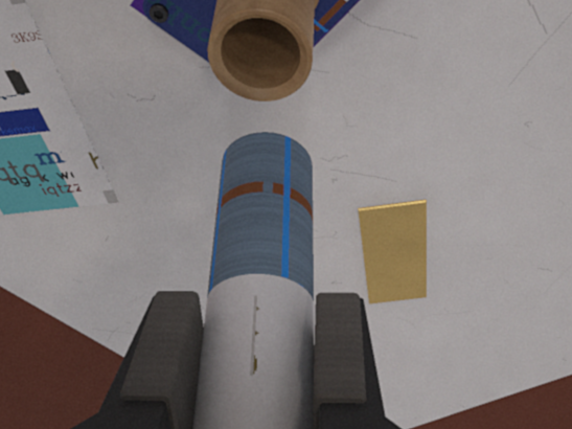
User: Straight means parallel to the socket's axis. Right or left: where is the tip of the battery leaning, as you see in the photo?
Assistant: left
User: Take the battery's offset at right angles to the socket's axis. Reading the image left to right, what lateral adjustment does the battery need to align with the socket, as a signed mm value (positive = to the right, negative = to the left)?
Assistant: -4.4 mm
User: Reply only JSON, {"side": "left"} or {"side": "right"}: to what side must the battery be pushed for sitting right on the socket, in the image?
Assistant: {"side": "left"}
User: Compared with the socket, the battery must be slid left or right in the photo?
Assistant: Left
